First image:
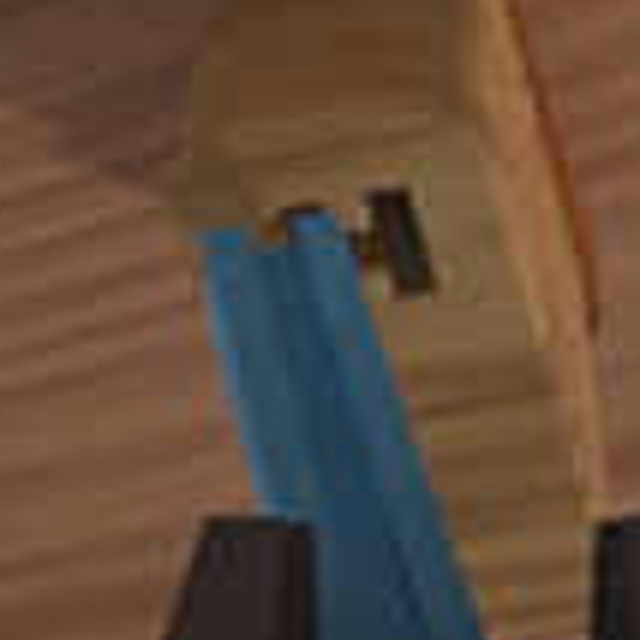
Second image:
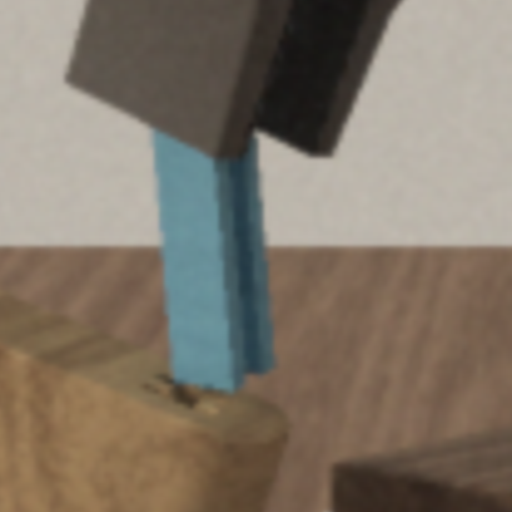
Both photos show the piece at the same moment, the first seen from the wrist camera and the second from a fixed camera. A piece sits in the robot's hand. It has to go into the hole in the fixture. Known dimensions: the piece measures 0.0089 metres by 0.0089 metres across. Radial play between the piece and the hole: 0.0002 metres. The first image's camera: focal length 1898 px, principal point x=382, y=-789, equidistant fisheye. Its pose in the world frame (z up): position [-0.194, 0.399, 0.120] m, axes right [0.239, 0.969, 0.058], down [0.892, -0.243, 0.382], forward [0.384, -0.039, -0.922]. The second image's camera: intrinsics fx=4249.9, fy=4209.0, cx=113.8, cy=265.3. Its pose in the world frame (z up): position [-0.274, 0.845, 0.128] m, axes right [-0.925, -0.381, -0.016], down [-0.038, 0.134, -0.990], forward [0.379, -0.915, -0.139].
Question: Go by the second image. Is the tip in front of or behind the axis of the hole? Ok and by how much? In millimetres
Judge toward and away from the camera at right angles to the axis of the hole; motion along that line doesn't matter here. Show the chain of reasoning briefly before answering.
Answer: The second image: tip at x=224, y=377, hole at x=187, y=393
The first image: tip at x=269, y=258, hole at x=355, y=252
Let g be the gap along the axis, d the offset away from the second image's camera, and s the offset to the right in the second image
s ≈ 3.7 mm
In the second image it looks 3.3 mm out along the axis: 0.96 g + 0.28 d = 3.3
In the first image it looks -5.6 mm across the axis (right is positive): -0.82 d - 0.57 s = -5.6
Solving: g = 2.2 mm, d = 4.3 mm
=> 4.3 mm behind

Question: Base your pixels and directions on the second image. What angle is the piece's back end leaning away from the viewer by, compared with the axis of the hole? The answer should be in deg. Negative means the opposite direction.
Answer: -6

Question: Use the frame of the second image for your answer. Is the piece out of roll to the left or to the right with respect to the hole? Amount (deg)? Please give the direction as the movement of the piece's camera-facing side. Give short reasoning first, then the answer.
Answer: Across its tip, its midline runs from x=198, y=372 to x=252, y=381
Matched to the hole, that would run from x=194, y=374 to x=255, y=379
So it's rolled about 13° to the left
=> 13° left
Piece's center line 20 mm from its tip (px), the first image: x=341, y=496
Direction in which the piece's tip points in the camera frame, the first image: [-0.25, -0.32, 0.91]
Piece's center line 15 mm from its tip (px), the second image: x=215, y=261
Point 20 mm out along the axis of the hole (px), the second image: x=235, y=241
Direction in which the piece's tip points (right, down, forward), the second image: [0.09, 0.94, 0.32]
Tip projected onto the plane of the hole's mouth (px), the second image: x=219, y=394
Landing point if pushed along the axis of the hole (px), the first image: x=272, y=239

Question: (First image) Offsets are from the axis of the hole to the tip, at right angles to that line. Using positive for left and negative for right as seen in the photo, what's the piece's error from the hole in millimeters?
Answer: +5.6 mm

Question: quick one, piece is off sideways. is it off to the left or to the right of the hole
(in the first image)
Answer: to the left
